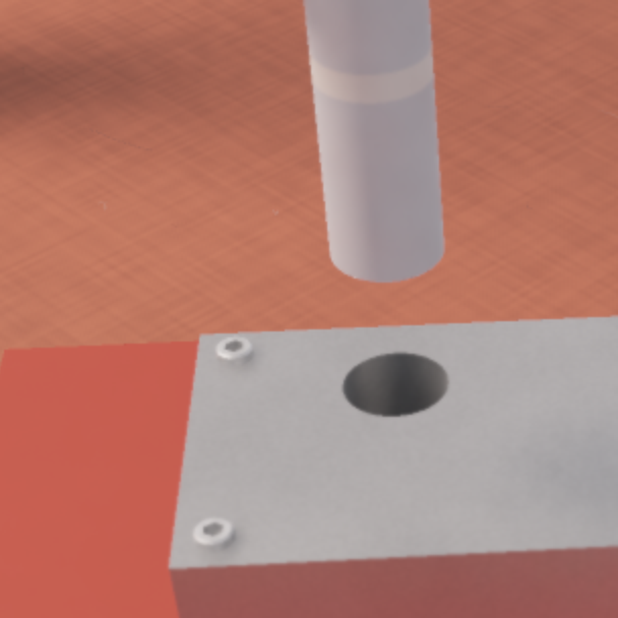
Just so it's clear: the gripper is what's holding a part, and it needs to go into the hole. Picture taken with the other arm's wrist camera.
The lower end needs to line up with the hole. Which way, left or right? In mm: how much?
0.6 mm left
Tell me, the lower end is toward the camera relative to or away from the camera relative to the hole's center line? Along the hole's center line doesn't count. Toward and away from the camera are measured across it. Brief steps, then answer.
Lower end at (387, 253), hole at (395, 384)
Gap along the axis ≈ 33.9 mm
Pushed straight in, it lands at (408, 462)
Its miss has a component of 78.8 px toward the camera
Scale that way ≈ 4.39 px/mm
Offset = 78.8 / 4.39 = 17.9 mm
Final answer: toward
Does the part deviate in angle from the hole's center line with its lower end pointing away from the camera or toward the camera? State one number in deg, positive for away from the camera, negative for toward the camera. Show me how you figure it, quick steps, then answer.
Lower end at (387, 253)
30 mm back along its center line: (369, 34)
If it were straight, that would be at (366, 36)
The difference has a component of 1.4 px away from the camera
At about 4.12 px/mm, that's 1.4 / 4.12 = 0.3 mm
Its top leans asin(0.3 / 30) = 1° that way, so its lower end points toward the camera
Final answer: -1
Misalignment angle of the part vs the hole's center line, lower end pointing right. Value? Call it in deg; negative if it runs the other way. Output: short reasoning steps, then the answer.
Lower end at (387, 253)
30 mm back along its center line: (369, 34)
If it were straight, that would be at (366, 36)
The difference has a component of 3.5 px right
At about 8.63 px/mm, that's 3.5 / 8.63 = 0.4 mm
Its top leans asin(0.4 / 30) = 1° that way, so its lower end points left
Final answer: -1
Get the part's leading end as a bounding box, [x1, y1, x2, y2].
[330, 222, 444, 284]
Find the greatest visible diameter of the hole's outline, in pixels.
106
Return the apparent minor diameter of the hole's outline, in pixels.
63
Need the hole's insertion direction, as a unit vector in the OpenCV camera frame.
[-0.01, 0.74, 0.67]
